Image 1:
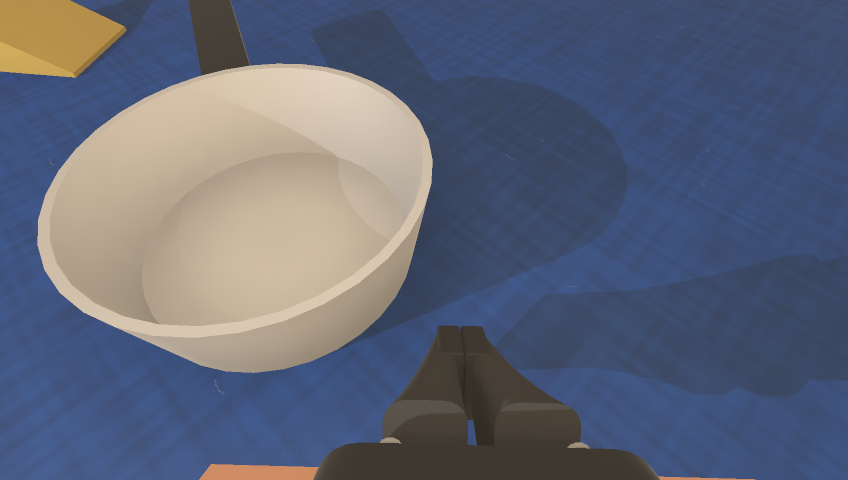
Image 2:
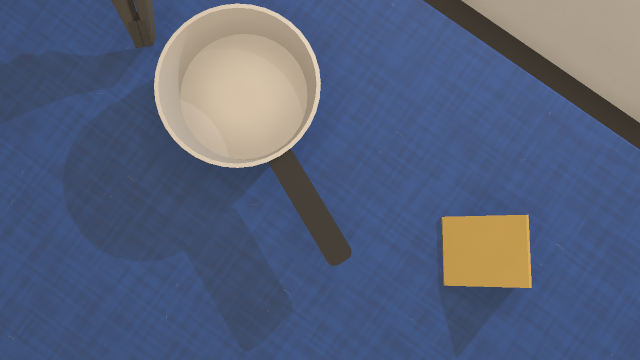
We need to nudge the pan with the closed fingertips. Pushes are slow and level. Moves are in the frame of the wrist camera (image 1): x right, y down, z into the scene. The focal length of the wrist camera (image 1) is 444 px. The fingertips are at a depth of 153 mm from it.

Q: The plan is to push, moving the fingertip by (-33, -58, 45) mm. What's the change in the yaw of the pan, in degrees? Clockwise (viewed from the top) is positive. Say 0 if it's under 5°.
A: -21
